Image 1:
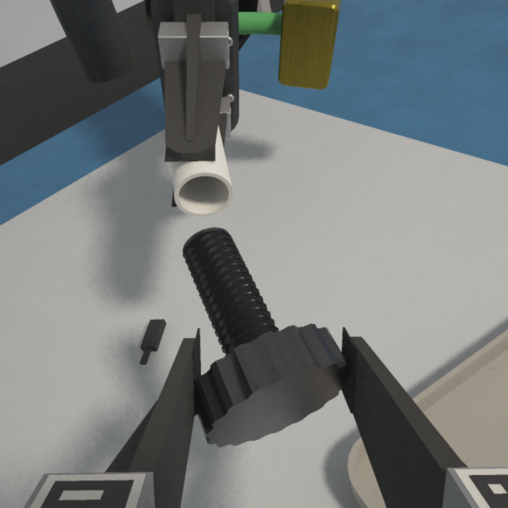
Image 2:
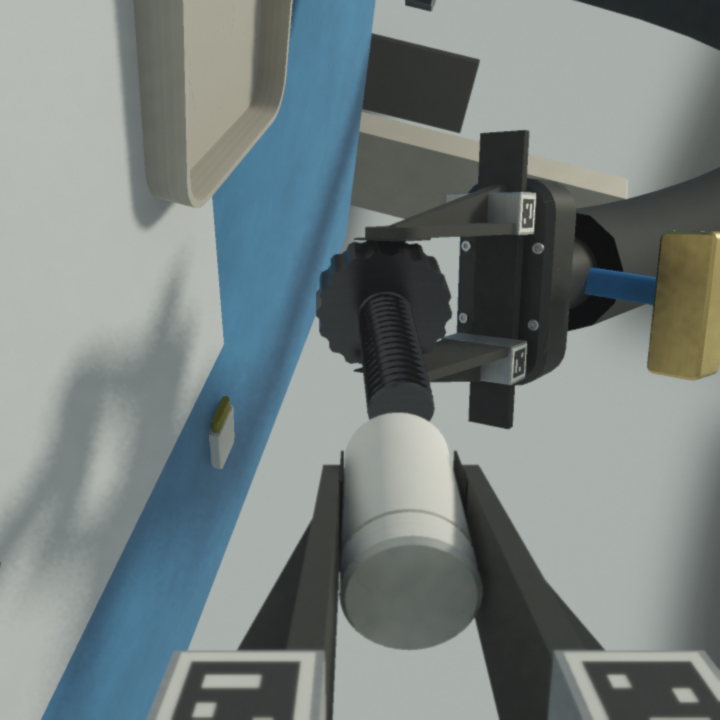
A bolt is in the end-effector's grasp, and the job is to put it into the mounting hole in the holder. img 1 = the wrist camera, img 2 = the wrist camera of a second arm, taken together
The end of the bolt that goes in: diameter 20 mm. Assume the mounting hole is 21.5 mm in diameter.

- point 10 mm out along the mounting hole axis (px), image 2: (394,439)

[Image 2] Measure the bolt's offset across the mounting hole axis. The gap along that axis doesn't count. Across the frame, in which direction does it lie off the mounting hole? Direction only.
right

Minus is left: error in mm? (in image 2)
2.7 mm
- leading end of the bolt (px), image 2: (401,411)
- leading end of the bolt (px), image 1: (206,244)
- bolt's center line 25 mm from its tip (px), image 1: (230,296)
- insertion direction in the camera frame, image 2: [0.00, 0.37, -0.93]
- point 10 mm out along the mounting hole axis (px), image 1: (206,211)

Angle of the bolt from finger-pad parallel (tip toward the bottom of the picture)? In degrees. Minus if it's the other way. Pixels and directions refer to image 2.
22

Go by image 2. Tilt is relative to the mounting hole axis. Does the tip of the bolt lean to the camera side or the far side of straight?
It leans to the far side, by 13°.
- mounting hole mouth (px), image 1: (203,195)
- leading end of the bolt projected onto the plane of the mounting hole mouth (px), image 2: (409,467)
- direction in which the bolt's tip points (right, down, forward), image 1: [-0.39, -0.74, 0.55]
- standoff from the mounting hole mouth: 0.0306 m
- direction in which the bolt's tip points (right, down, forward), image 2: [0.06, 0.57, -0.82]
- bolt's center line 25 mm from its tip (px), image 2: (392,361)
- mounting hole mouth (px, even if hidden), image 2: (396,459)

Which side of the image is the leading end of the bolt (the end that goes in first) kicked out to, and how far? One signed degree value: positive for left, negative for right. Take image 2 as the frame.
-2°

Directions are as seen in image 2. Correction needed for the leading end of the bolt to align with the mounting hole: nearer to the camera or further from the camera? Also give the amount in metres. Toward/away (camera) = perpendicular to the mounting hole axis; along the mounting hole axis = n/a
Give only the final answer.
0.0025 m nearer

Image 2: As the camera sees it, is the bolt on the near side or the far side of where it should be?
the far side
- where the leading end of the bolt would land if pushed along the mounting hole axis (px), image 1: (198,190)

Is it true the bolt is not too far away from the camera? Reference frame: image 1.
Yes

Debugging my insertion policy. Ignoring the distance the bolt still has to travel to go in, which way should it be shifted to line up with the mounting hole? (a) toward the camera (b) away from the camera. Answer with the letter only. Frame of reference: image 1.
b
